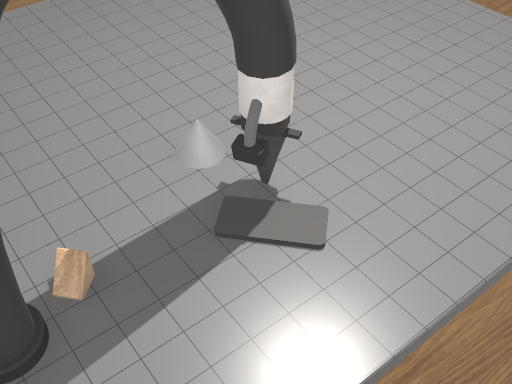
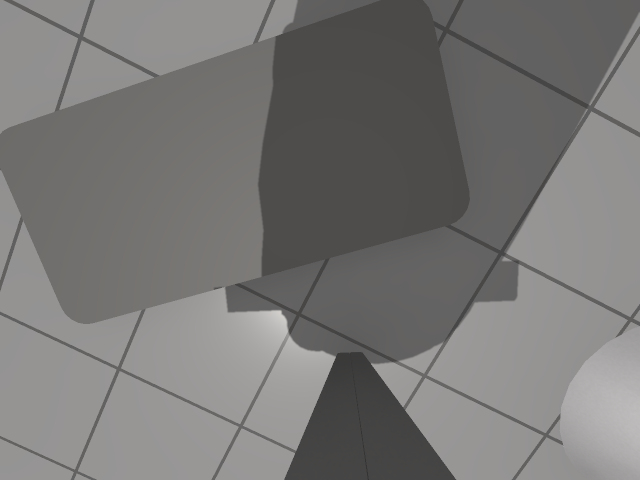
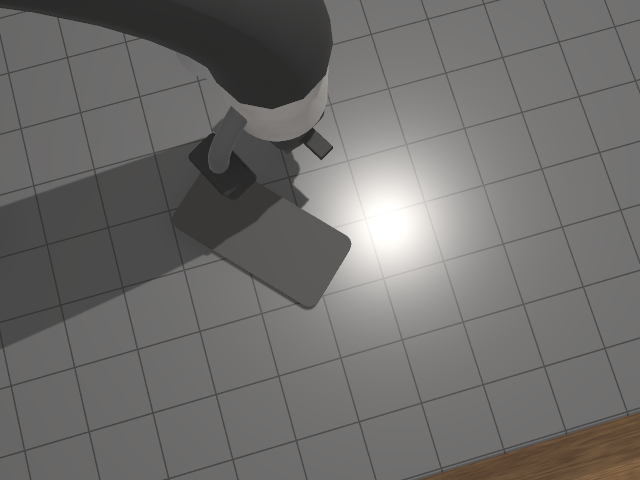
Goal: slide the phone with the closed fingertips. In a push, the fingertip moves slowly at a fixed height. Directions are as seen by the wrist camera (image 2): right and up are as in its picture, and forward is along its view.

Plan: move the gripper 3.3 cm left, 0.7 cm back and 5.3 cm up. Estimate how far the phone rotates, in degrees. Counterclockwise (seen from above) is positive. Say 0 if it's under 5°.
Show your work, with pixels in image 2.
The push goes from (349, 357) to (254, 209).
In image 2, it goes mostly up.
The center of mass is at (233, 177).
The push's line passes through the center of mass.
Pushing up, through the center of mass, slides it with almost no turn.
Answer: 0

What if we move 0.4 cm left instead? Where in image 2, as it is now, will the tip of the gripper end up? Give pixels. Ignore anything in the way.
(340, 357)
